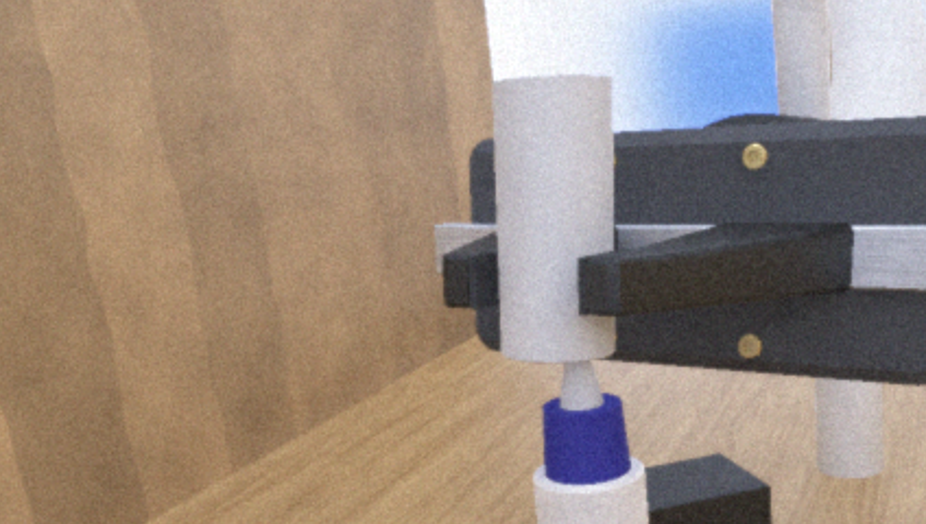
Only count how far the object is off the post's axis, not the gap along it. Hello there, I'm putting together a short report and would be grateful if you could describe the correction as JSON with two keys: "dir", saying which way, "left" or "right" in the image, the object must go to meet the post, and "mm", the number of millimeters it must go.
{"dir": "right", "mm": 3.4}

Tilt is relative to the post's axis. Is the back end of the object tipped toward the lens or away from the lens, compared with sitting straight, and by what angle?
Away from the lens, 3°

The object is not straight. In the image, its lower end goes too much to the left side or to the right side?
left
